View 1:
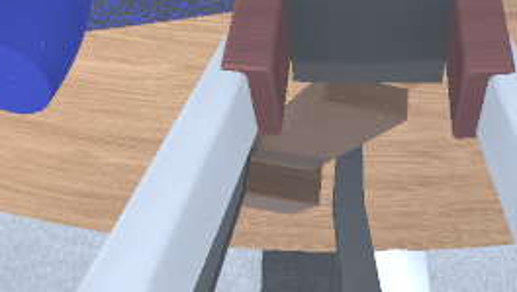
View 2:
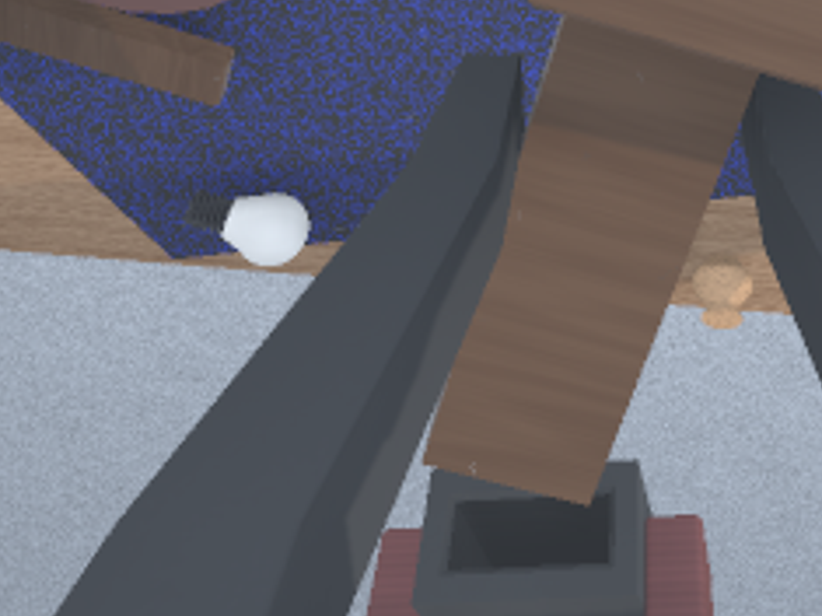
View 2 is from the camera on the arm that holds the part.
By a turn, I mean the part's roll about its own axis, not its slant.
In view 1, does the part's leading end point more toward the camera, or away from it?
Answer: Toward

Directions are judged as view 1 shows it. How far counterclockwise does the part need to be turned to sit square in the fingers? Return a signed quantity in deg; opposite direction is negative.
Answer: 0

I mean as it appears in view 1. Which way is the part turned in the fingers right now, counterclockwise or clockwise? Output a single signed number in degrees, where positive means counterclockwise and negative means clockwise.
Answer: 0
